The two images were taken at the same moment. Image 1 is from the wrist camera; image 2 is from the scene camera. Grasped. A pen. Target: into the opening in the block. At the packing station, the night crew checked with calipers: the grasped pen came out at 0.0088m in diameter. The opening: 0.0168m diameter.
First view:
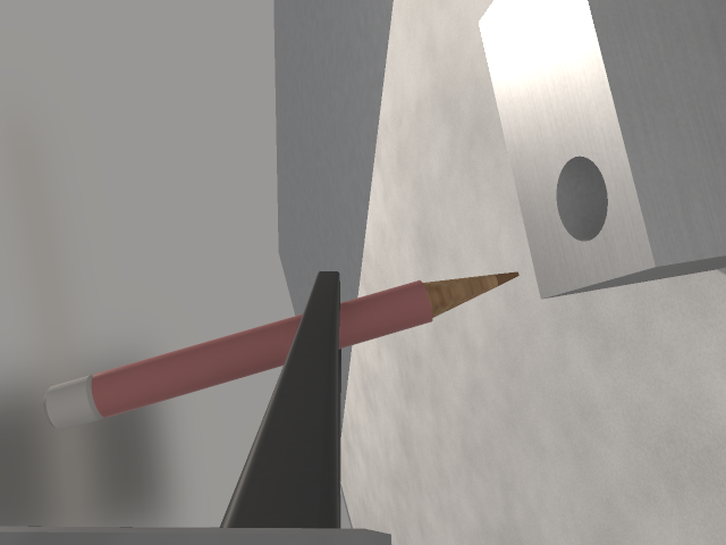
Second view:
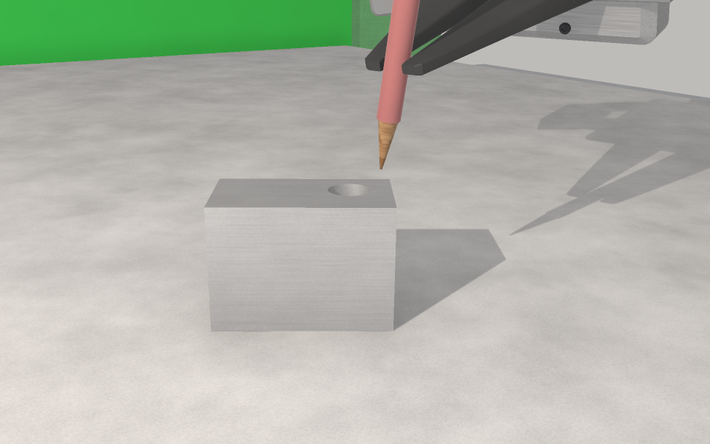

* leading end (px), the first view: (518, 273)
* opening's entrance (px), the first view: (580, 199)
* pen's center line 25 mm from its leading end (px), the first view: (402, 307)
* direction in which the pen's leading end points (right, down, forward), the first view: [0.96, -0.27, 0.08]
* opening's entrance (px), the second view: (349, 189)
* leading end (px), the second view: (380, 168)
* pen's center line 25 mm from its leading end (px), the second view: (390, 105)
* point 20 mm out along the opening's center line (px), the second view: (349, 139)
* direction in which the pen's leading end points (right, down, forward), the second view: [-0.12, 0.87, 0.49]
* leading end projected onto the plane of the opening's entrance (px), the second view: (380, 197)
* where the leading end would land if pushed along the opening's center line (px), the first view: (565, 266)
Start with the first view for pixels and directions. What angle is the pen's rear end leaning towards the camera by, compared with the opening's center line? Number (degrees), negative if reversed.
-10
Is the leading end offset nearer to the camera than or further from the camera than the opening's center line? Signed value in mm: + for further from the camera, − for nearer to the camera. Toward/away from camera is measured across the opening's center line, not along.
8.3
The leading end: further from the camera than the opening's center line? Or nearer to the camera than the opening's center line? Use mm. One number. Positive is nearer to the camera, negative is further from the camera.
-8.3
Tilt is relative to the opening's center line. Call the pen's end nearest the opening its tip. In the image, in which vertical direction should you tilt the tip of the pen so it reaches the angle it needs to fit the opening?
Down
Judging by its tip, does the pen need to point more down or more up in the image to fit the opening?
down
